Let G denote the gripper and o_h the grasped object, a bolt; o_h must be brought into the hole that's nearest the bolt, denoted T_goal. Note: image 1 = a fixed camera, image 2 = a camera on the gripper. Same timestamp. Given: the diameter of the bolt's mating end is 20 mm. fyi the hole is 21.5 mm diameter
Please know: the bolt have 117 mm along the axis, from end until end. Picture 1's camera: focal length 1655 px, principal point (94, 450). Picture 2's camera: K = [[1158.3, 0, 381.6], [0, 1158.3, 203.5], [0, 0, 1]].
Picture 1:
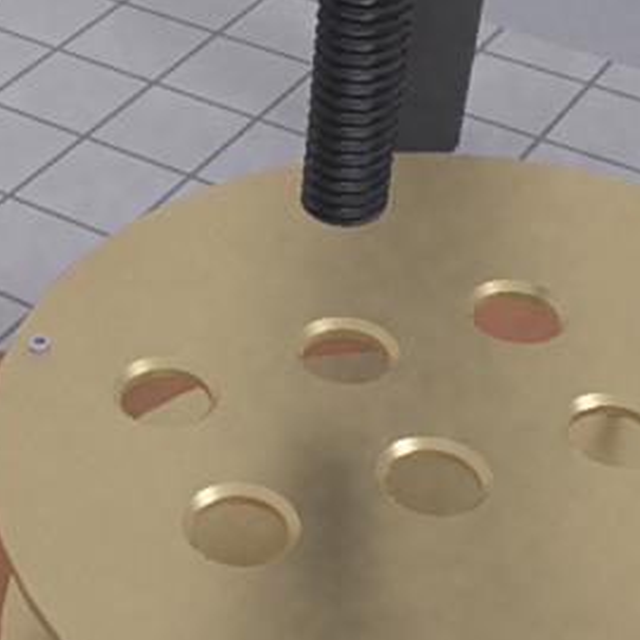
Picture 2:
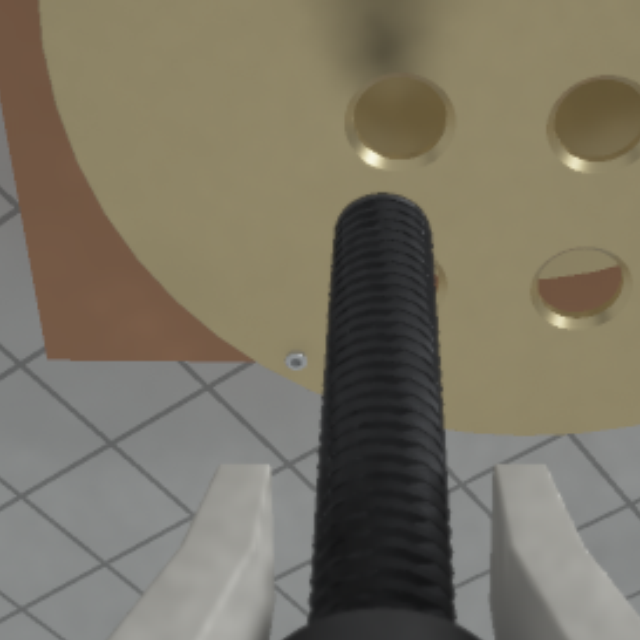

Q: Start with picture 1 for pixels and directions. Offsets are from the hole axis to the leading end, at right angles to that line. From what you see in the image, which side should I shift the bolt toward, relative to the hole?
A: The right
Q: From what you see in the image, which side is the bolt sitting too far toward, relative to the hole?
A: The left
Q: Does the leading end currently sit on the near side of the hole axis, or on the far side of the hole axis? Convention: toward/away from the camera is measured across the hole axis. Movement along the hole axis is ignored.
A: Far side
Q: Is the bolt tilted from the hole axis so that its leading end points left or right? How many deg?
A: 0°
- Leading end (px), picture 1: (343, 203)
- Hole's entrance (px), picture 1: (346, 350)
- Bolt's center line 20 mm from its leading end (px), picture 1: (351, 126)
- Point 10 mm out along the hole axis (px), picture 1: (350, 317)
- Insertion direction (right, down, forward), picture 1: [0.01, 0.73, 0.68]
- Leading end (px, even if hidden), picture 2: (382, 231)
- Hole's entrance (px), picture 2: (400, 123)
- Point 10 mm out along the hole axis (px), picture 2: (400, 144)
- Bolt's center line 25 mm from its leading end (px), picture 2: (382, 308)
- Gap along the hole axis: 40 mm
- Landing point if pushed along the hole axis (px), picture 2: (382, 134)
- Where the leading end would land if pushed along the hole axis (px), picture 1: (327, 342)
